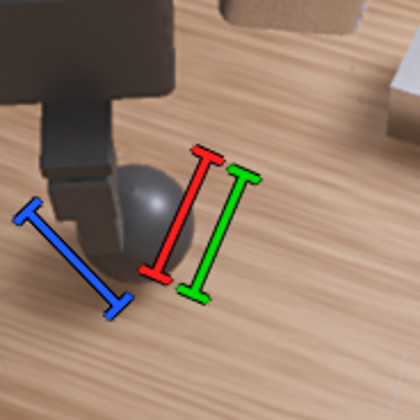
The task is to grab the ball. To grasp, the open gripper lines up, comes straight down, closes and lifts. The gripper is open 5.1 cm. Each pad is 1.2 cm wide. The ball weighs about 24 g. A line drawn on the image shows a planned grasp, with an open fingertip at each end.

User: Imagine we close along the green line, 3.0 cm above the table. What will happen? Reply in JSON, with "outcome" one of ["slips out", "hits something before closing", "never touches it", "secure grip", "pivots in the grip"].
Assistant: {"outcome": "never touches it"}
